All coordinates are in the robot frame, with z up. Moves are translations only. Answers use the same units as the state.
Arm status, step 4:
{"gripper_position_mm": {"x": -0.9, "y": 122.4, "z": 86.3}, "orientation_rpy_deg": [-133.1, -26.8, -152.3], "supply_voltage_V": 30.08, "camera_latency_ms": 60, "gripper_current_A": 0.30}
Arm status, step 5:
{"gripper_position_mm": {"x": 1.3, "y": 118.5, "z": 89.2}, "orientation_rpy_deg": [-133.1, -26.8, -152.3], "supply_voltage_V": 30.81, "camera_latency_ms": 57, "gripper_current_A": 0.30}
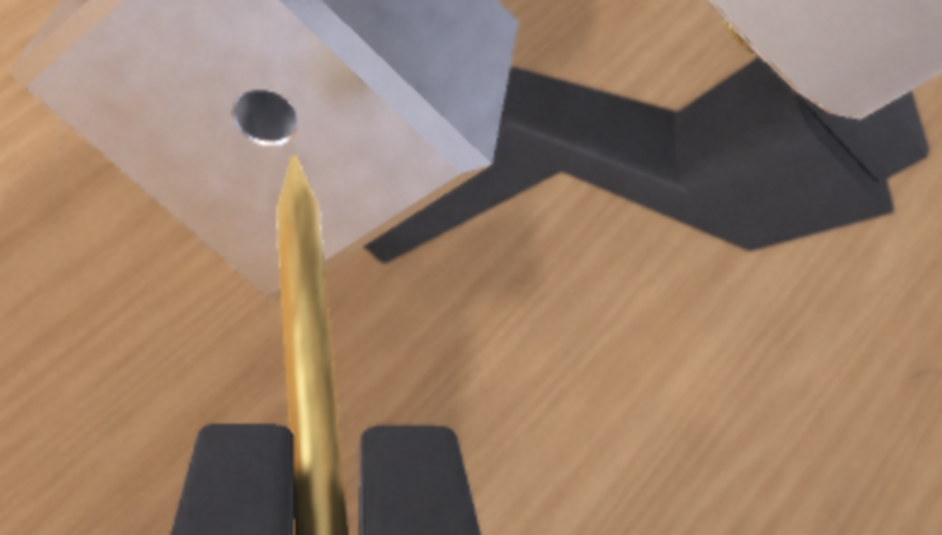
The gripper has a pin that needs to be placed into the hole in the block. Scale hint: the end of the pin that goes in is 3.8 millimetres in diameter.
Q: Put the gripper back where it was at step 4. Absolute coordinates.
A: {"x": -0.9, "y": 122.4, "z": 86.3}
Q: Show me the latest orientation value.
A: [-133.1, -26.8, -152.3]
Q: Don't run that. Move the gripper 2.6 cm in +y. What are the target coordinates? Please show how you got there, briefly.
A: Now at {"x": 1.3, "y": 118.5, "z": 89.2}
Move by {"x": 0.0, "y": 26.0, "z": 0.0}
x: 1.3 + 0.0 = 1.3
y: 118.5 + 26.0 = 144.5
z: 89.2 + 0.0 = 89.2
=> {"x": 1.3, "y": 144.5, "z": 89.2}
